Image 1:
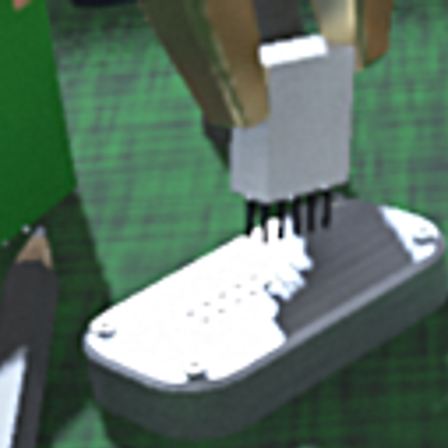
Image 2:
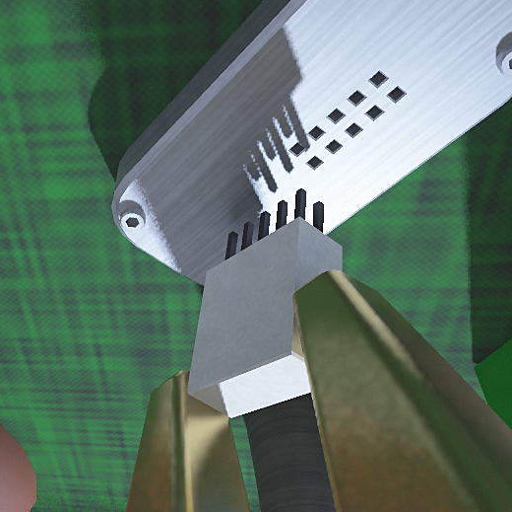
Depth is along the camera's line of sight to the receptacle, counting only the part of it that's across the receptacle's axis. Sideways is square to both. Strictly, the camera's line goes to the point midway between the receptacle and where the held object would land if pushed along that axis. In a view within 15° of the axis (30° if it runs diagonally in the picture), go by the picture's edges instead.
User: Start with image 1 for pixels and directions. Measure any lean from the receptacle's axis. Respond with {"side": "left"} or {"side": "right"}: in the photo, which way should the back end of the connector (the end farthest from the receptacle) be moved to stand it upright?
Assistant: {"side": "left"}
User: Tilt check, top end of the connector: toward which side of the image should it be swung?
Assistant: Left
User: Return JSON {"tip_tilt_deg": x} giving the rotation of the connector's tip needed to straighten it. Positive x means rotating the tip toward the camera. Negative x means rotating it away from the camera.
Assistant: {"tip_tilt_deg": -8}
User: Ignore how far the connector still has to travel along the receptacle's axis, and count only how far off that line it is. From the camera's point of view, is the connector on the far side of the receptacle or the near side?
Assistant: The far side
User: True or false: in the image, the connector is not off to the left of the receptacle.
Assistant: True
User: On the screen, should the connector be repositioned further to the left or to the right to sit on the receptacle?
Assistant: It should be repositioned further to the left.
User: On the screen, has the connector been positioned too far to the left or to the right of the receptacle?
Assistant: It has been positioned too far to the right.
